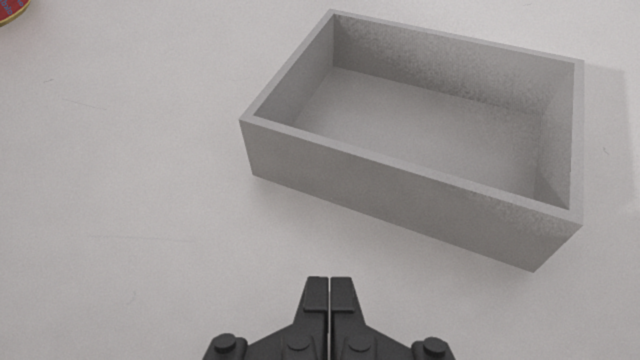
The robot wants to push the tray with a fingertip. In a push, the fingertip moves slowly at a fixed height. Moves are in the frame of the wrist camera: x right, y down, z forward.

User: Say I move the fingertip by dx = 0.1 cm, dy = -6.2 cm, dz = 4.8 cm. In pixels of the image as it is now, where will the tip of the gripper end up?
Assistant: (329, 124)

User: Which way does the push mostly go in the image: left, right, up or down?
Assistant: up

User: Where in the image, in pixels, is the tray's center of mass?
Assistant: (412, 127)

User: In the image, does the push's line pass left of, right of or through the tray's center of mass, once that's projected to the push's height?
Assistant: Left of it

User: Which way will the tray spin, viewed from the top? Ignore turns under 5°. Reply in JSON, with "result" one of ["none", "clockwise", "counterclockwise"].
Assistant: {"result": "clockwise"}
